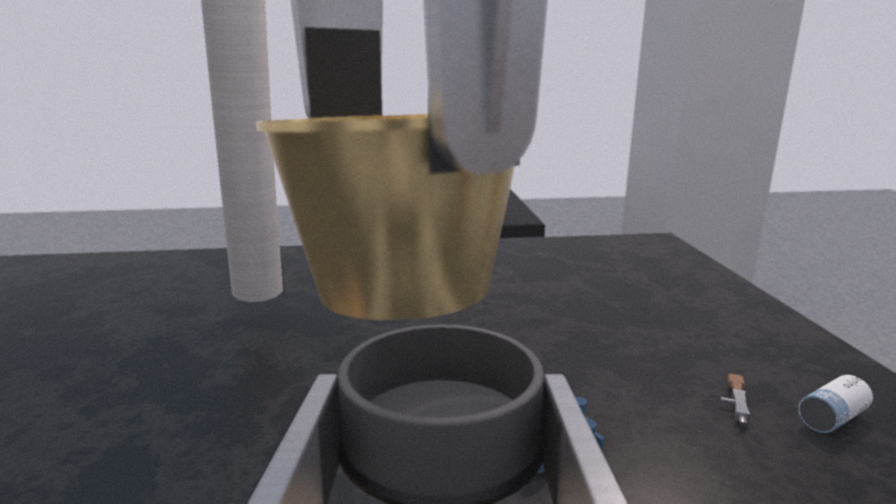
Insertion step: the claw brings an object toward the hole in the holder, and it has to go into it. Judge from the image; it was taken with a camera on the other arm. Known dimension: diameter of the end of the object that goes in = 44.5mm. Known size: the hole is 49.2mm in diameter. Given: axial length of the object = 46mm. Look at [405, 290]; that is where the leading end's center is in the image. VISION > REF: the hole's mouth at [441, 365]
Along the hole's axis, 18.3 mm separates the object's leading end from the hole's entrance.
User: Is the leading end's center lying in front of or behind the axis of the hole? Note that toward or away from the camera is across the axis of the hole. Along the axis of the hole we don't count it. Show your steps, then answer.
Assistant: Leading end at [405, 290], hole at [441, 365]
Gap along the axis ≈ 18.3 mm
Pushed straight in, it lands at [406, 352]
Its miss has a component of 13.7 px away from the viewer
Scale that way ≈ 1.72 px/mm
Offset = 13.7 / 1.72 = 8.0 mm
=> behind
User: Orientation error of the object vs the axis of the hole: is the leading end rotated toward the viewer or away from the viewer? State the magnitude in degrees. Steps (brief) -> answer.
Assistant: Leading end at [405, 290]
30 mm back along its center line: [399, 178]
If it were straight, that would be at [402, 179]
The difference has a component of 1.1 px away from the viewer
At about 0.69 px/mm, that's 1.1 / 0.69 = 1.6 mm
Its back end leans asin(1.6 / 30) = 3° that way, so its leading end points toward the viewer
=> toward, 3 degrees
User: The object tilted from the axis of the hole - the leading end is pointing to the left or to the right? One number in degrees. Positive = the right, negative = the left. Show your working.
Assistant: Leading end at [405, 290]
30 mm back along its center line: [399, 178]
If it were straight, that would be at [402, 179]
The difference has a component of 3.6 px to the left
At about 3.94 px/mm, that's 3.6 / 3.94 = 0.9 mm
Its back end leans asin(0.9 / 30) = 2° that way, so its leading end points to the right
=> 2
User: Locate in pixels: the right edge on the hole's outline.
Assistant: [532, 363]
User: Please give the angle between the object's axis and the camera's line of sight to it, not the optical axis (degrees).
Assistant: 72 degrees
